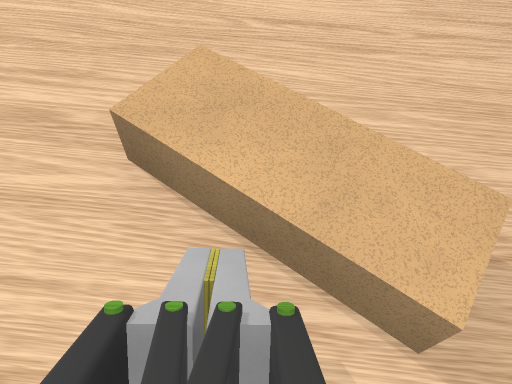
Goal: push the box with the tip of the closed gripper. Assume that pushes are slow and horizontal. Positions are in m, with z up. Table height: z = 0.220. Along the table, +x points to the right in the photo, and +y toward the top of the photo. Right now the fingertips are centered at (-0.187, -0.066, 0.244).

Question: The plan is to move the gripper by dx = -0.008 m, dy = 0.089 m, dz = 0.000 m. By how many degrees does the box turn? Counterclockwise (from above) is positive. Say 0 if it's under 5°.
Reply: -26

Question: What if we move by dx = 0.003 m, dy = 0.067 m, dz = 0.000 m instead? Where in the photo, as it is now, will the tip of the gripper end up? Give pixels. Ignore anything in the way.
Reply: (230, 149)

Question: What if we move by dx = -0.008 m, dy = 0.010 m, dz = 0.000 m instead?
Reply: (196, 253)

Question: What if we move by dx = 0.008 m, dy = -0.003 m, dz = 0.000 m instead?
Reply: (235, 284)

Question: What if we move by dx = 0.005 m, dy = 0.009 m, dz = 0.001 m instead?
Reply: (229, 255)

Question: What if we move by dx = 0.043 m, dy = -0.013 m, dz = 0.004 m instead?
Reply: (327, 306)

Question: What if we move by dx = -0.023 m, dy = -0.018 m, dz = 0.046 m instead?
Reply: (116, 273)

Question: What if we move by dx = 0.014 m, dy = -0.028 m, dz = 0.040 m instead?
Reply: (256, 317)
